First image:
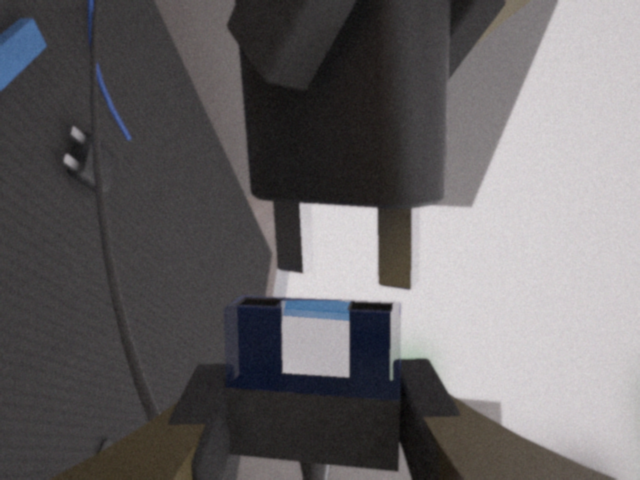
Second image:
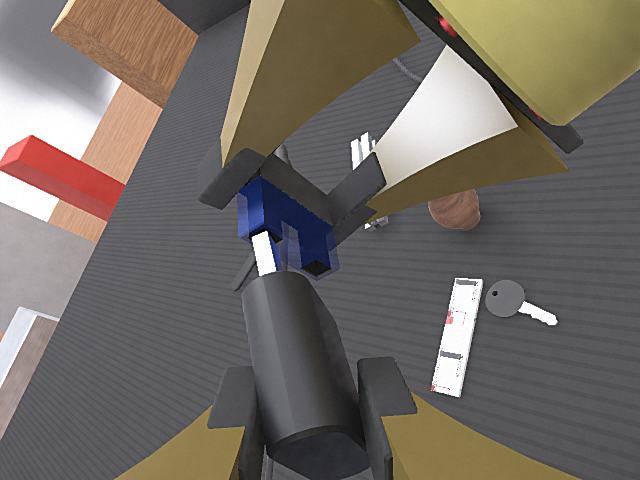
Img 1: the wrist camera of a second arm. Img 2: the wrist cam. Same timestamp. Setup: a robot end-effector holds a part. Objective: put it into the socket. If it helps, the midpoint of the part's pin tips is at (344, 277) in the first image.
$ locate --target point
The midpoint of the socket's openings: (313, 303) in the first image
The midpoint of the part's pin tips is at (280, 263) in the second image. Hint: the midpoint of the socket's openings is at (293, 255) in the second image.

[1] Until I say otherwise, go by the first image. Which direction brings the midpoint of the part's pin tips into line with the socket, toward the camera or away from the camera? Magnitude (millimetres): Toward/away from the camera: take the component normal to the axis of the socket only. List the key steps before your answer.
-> The first image: tip at (344, 277), socket at (313, 303)
The second image: tip at (280, 263), socket at (293, 255)
Let g be the gap along the axis, d the offset away from the first image's camera, and s the offset to the right in the first image
s ≈ 5.8 mm
In the first image it looks 4.9 mm out along the axis: 0.97 g + 0.26 d - 0.01 s = 4.9
In the second image it looks -3.6 mm across the axis (right is positive): -0.69 d - 0.72 s = -3.6
Solving: g = 5.3 mm, d = -0.8 mm
Answer: away, 0.8 mm

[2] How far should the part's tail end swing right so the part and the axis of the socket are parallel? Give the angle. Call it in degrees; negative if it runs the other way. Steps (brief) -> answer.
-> Tip at (344, 277)
30 mm back along its center line: (339, 115)
If it were straight, that would be at (343, 116)
The difference has a component of 5.5 px left
At about 5.59 px/mm, that's 5.5 / 5.59 = 1.0 mm
Its tail end leans asin(1.0 / 30) = 2° that way, so its tip points right
Answer: 2

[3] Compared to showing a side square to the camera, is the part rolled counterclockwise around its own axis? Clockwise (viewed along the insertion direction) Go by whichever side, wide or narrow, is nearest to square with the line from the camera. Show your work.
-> Across its tip, its midline runs from (283, 268) to (415, 288)
Square to the camera, that would run from (270, 279) to (418, 275)
So it's rolled about 28° clockwise
Answer: no

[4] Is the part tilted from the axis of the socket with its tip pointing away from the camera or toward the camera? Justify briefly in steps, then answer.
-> Tip at (344, 277)
30 mm back along its center line: (339, 115)
If it were straight, that would be at (343, 116)
The difference has a component of 3.1 px toward the camera
At about 0.78 px/mm, that's 3.1 / 0.78 = 4.0 mm
Its tail end leans asin(4.0 / 30) = 8° that way, so its tip points away from the camera
Answer: away

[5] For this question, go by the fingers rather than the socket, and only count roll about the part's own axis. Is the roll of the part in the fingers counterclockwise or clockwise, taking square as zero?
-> counterclockwise

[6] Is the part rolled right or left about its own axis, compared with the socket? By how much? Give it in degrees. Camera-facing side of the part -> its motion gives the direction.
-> left, 20°

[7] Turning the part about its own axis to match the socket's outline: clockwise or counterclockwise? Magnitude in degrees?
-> counterclockwise, 20°
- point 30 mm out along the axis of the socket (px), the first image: (312, 146)
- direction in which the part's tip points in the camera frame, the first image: [0.04, 0.97, 0.26]
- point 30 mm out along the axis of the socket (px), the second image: (304, 355)
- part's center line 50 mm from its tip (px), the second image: (327, 455)
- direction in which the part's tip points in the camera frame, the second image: [-0.24, -0.74, 0.63]
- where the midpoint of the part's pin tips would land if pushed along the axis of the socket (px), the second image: (278, 246)
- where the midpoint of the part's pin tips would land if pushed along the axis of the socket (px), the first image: (344, 304)

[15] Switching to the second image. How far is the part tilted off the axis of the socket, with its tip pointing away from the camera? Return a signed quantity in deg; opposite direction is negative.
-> 4

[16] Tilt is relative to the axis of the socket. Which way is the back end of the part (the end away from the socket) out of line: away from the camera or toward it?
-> Toward it
